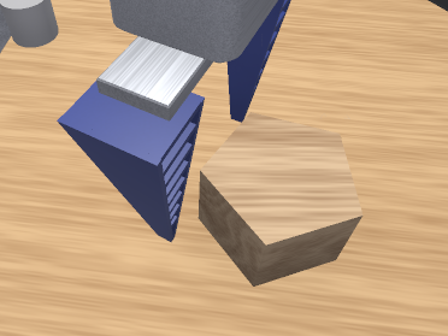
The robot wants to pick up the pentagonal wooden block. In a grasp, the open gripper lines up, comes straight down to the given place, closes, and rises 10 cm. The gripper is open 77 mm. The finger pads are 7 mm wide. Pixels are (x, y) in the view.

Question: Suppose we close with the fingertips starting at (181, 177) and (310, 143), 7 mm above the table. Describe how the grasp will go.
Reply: It slips out as the fingers close.
